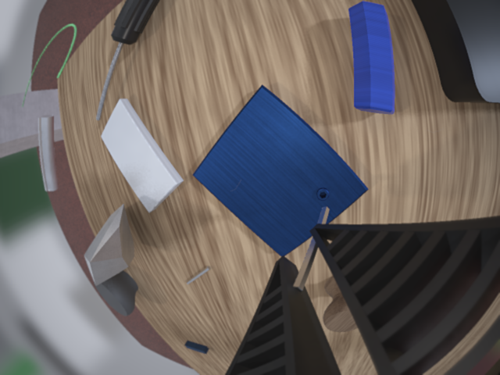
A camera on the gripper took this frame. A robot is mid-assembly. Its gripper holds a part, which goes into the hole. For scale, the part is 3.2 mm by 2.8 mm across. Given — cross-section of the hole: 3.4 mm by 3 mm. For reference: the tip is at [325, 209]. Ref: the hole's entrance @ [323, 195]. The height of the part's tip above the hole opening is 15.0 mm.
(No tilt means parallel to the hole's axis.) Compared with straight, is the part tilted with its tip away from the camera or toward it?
It's tilted with its tip toward the camera.

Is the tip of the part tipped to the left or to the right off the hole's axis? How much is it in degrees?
right, 16.0 degrees

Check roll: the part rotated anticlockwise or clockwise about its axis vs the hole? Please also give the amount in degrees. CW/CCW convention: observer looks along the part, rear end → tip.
Can't tell exactly from this view: somewhere between 16.0 degrees clockwise and 20.0 degrees anticlockwise. A closer look or another angle would help.

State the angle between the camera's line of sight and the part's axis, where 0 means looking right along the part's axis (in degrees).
38.6 degrees

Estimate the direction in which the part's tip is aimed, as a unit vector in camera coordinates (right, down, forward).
[0.48, -0.50, 0.72]

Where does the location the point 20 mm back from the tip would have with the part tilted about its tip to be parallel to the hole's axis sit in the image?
[329, 238]

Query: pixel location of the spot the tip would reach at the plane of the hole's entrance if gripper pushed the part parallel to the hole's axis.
[323, 195]
